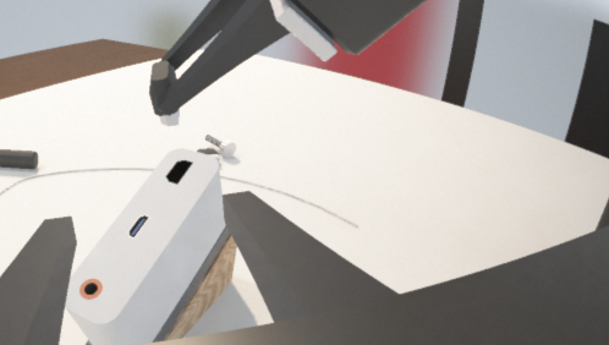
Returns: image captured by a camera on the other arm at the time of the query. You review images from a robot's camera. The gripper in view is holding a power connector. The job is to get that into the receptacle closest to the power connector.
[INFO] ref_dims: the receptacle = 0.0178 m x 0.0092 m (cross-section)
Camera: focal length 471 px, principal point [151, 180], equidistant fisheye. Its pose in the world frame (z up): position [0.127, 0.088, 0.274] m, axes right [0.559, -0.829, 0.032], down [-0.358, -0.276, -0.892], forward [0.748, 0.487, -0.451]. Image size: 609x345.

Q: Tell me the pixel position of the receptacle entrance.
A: [178, 171]
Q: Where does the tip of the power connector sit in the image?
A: [170, 115]
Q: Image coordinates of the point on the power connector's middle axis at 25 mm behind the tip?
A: [160, 72]
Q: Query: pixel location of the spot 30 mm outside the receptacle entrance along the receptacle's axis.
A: [169, 129]
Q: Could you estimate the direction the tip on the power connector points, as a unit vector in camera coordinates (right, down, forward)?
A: [0.22, 0.69, 0.69]
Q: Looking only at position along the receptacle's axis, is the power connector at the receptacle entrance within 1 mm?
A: no
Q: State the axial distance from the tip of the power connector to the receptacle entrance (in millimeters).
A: 40.4 mm
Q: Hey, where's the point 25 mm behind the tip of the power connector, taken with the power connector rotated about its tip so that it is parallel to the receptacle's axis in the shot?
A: [161, 72]
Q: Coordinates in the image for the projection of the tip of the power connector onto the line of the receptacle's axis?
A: [165, 113]
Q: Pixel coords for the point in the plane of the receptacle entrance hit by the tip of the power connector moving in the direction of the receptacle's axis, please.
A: [183, 172]
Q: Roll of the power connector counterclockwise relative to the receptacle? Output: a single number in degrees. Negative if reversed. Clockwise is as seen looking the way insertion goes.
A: +29
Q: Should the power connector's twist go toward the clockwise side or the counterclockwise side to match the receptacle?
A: clockwise
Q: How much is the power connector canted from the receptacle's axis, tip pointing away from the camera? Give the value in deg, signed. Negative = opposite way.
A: -2
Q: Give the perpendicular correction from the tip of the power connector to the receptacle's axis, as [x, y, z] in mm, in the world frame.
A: [0.2, 3.1, 0.1]
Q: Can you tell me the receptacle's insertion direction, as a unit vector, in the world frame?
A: [0.40, 0.00, -0.92]
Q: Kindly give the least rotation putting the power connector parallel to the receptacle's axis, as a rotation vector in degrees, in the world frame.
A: [2, -1, 1]
